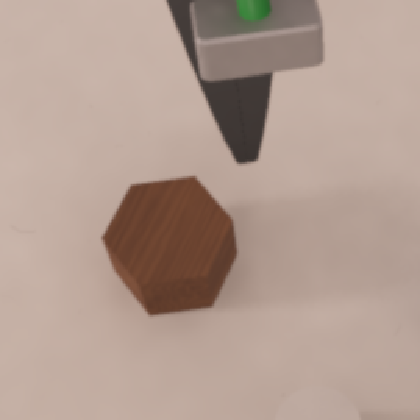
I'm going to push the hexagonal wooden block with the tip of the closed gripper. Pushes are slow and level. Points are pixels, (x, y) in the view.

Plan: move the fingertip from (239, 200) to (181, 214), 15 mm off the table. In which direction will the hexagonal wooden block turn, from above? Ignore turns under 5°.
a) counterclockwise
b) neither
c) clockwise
a
